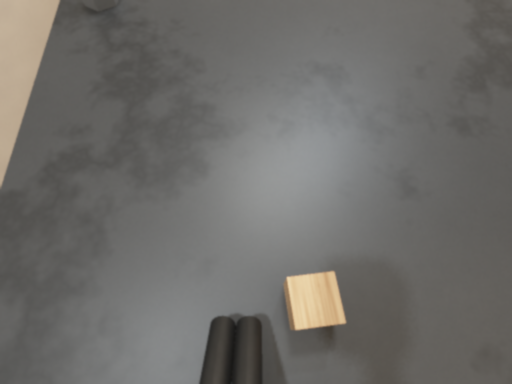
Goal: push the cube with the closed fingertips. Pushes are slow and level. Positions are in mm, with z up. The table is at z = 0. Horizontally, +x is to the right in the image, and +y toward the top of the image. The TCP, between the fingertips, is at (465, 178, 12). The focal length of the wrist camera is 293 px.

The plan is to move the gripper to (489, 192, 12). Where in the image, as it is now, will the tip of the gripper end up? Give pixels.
(291, 288)

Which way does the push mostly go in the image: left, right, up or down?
right

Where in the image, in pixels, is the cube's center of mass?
(311, 301)

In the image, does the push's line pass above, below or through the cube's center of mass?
Above it

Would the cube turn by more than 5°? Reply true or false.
true
